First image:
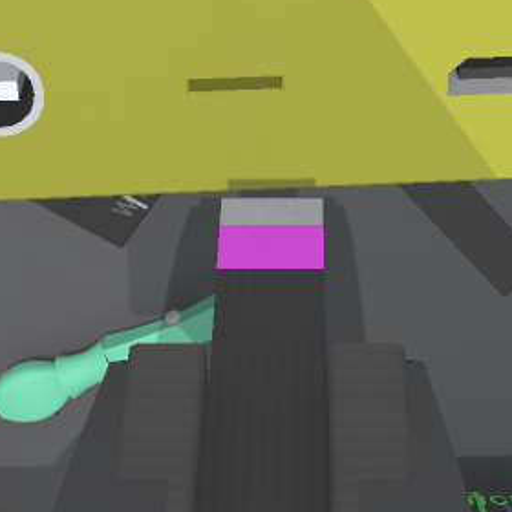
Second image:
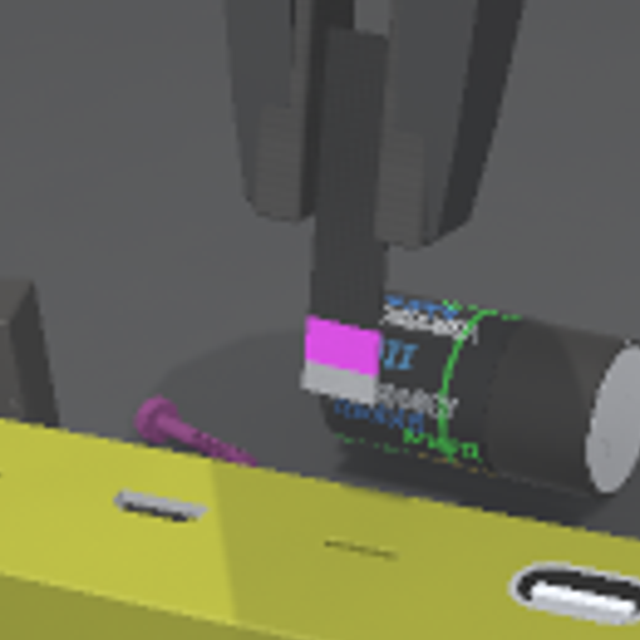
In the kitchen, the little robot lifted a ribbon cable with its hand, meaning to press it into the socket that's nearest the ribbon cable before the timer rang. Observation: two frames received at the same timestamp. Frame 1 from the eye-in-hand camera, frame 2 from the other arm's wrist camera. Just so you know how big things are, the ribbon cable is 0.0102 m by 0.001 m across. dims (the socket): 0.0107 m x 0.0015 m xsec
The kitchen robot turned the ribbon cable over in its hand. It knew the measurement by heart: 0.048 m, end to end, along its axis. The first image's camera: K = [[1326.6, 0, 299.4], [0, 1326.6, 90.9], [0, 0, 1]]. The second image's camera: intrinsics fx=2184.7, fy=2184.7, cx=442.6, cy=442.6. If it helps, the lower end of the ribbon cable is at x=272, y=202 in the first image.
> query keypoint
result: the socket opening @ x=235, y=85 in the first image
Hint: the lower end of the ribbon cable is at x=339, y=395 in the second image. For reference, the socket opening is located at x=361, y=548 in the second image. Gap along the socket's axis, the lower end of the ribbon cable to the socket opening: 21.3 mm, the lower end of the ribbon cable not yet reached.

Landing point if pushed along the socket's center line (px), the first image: x=262, y=111
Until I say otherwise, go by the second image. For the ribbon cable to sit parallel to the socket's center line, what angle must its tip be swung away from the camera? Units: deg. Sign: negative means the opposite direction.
8
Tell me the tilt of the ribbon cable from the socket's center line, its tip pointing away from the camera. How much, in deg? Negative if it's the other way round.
-8
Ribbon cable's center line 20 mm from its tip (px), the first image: x=268, y=349
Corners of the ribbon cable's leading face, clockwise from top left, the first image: x=221, y=198, x=322, y=198, x=322, y=206, x=222, y=206
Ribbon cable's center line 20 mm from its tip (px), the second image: x=350, y=250
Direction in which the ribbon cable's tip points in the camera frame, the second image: [-0.09, 0.92, 0.39]
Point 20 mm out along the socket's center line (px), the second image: x=349, y=420
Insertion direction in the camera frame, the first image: [-0.07, -0.42, 0.90]
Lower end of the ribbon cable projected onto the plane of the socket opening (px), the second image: x=353, y=530
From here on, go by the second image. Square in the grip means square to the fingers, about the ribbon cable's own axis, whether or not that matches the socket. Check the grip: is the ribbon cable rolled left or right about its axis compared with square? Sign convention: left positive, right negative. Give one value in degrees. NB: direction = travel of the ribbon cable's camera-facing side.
0
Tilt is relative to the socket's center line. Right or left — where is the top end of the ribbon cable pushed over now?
It is pushed over to the right.
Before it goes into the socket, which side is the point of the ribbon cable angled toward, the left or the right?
It's angled toward the left.
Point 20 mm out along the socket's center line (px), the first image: x=241, y=167
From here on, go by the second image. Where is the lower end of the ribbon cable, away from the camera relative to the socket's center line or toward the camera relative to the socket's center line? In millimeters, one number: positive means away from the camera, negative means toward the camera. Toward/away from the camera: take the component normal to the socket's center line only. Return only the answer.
4.4
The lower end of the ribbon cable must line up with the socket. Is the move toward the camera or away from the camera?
Toward
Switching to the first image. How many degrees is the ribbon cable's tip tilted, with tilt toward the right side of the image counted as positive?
5°
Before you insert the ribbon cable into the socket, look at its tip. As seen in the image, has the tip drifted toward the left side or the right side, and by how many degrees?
The right side, 5 degrees
